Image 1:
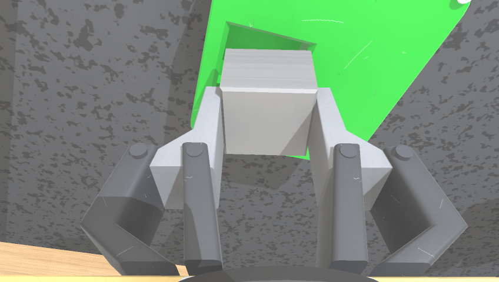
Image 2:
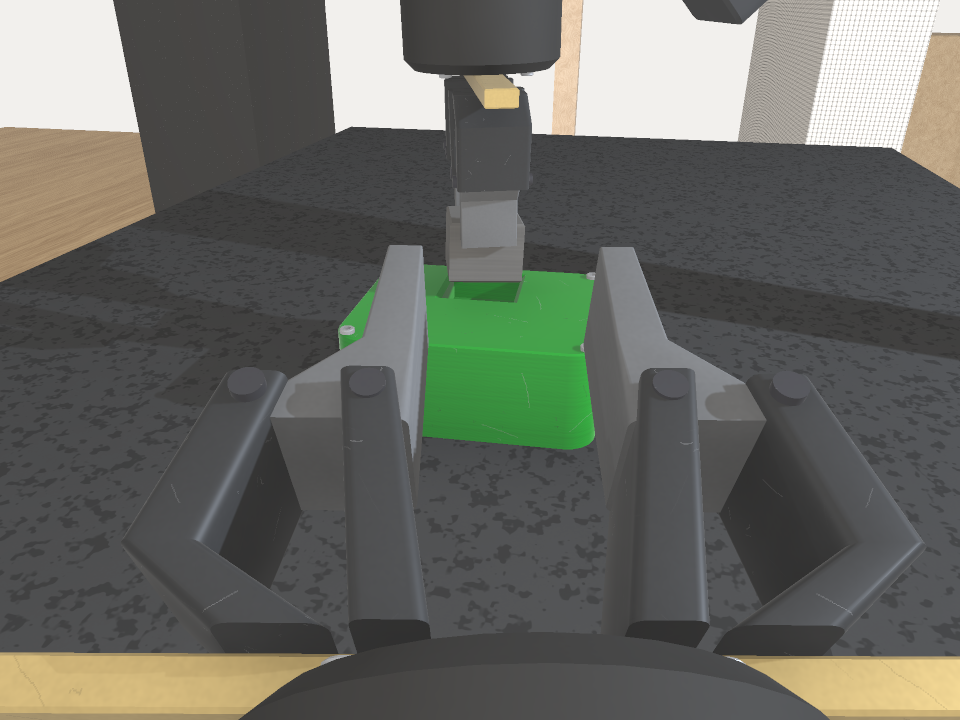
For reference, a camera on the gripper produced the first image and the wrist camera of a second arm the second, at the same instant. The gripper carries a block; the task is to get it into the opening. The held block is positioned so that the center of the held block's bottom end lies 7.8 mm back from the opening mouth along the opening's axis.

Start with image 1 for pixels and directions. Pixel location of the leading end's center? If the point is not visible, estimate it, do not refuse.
(266, 83)

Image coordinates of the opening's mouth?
(259, 70)

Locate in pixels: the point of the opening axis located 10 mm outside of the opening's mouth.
(259, 85)

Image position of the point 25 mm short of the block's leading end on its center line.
(266, 125)

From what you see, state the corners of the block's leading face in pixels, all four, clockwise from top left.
(228, 49), (307, 51), (299, 112), (231, 110)

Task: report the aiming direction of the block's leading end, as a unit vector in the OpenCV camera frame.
[0.03, -0.71, 0.71]

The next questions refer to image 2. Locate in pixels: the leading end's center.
(482, 271)

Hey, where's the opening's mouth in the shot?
(482, 285)

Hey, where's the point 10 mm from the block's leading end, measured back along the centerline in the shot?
(482, 249)

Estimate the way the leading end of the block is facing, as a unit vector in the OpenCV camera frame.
[-0.04, 0.90, 0.43]

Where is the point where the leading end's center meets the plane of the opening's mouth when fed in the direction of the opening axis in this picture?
(481, 287)

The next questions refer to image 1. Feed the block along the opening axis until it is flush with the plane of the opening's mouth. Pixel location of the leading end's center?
(266, 71)

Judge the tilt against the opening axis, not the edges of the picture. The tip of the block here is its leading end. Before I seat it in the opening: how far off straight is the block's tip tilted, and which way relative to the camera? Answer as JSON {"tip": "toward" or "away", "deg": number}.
{"tip": "away", "deg": 2}

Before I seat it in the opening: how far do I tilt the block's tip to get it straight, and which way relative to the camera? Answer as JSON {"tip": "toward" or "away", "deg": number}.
{"tip": "toward", "deg": 2}

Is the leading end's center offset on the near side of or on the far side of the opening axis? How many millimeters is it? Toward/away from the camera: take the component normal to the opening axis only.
Far side, 0.4 mm

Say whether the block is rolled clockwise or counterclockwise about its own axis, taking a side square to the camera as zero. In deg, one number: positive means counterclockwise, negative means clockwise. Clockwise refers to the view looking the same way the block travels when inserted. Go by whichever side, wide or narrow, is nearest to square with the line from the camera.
-2

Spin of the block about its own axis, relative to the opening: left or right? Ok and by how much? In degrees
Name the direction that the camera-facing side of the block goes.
Left, 14°

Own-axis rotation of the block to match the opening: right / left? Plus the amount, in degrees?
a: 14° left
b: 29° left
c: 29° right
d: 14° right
d

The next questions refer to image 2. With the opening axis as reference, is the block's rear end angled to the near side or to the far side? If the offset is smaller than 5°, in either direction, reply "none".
none
